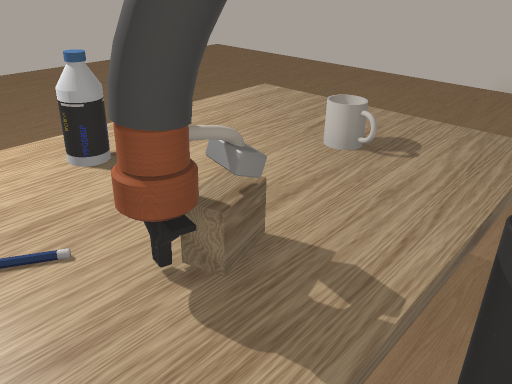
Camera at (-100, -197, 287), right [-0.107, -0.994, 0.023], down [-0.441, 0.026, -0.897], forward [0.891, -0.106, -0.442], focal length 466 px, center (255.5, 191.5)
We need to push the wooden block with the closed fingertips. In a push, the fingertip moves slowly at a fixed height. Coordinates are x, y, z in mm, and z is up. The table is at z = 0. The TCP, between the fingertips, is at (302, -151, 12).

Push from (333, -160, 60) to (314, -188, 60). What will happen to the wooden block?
It slides, and turns counterclockwise by about 25° (seen from above).
